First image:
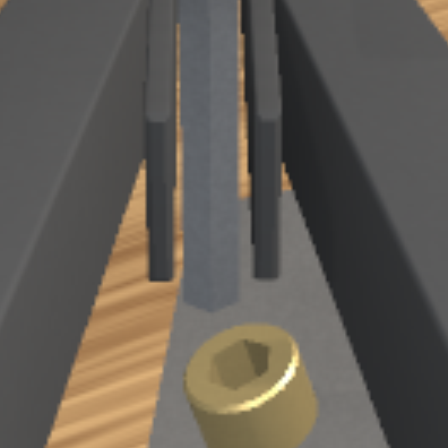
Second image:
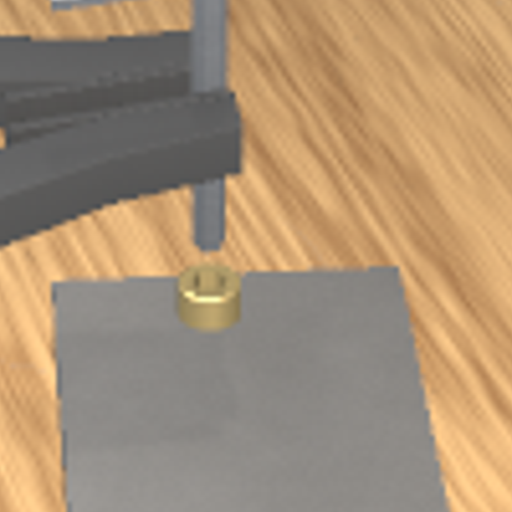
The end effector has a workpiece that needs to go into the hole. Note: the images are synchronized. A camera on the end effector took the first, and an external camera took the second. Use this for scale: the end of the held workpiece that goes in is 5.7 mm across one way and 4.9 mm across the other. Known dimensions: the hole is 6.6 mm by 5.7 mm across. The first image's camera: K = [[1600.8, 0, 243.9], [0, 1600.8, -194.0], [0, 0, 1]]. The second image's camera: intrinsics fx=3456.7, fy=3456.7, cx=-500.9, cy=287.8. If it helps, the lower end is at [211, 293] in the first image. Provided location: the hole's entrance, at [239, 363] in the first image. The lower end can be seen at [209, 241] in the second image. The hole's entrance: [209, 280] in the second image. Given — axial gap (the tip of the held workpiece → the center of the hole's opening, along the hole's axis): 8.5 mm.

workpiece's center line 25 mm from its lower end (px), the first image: [209, 63]
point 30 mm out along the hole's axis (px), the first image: [137, 98]
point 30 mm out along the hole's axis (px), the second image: [210, 140]
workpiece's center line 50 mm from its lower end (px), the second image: [210, 59]
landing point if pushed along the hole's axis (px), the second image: [209, 280]
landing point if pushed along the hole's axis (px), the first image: [238, 364]
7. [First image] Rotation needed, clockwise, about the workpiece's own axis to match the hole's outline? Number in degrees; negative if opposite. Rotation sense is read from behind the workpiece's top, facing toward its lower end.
7
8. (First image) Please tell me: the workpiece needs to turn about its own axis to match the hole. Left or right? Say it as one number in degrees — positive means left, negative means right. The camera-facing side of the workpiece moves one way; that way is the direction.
7
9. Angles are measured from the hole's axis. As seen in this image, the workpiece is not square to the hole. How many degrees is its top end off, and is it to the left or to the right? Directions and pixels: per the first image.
16 degrees, to the right
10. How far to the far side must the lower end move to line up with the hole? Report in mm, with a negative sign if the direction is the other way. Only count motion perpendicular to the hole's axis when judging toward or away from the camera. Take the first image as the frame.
0.1
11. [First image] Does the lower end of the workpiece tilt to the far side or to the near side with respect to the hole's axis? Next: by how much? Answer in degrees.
far side, 8 deg
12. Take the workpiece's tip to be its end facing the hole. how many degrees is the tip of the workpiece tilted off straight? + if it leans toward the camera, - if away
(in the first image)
-8°
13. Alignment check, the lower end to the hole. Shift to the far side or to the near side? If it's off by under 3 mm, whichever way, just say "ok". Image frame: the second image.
ok
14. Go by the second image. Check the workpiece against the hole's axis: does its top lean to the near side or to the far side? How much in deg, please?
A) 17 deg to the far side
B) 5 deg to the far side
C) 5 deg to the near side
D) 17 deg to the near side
D
